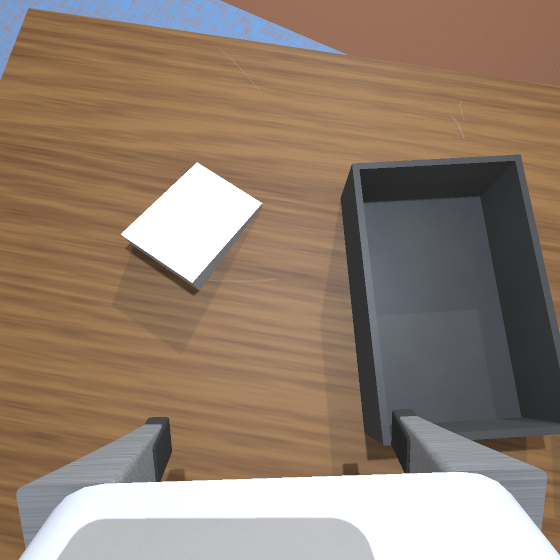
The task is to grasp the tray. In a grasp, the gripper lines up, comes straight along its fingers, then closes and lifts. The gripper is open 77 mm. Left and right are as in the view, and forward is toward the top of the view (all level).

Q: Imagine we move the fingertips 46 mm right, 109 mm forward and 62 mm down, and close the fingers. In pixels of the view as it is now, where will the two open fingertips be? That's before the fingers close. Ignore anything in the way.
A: (294, 212) and (431, 208)

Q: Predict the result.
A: The fingers miss it, and close on air.
